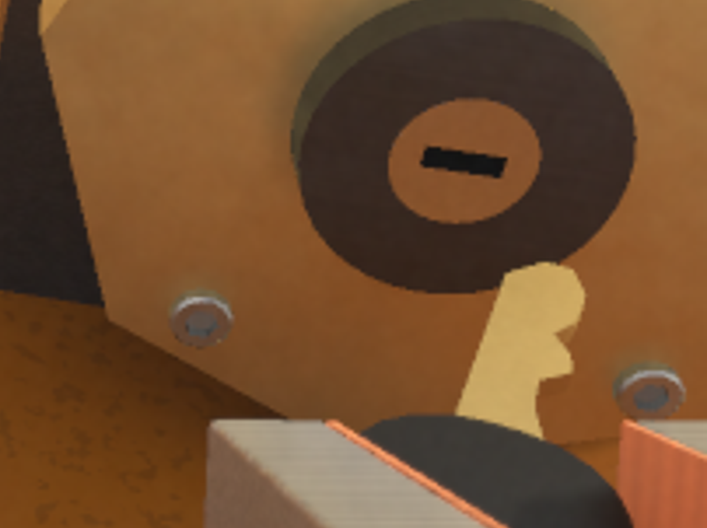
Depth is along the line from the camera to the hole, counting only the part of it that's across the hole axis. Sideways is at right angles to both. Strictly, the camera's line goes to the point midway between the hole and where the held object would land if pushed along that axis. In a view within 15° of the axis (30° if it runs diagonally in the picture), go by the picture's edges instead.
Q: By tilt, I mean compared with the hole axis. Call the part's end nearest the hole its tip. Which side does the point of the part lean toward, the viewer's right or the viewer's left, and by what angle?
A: The viewer's right, 20.0°
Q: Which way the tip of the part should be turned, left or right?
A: It should be turned to the left.
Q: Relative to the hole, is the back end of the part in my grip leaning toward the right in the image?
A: No
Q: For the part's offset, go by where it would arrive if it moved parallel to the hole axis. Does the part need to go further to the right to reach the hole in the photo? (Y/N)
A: N
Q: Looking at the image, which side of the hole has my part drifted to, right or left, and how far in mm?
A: Right, 3.5 mm
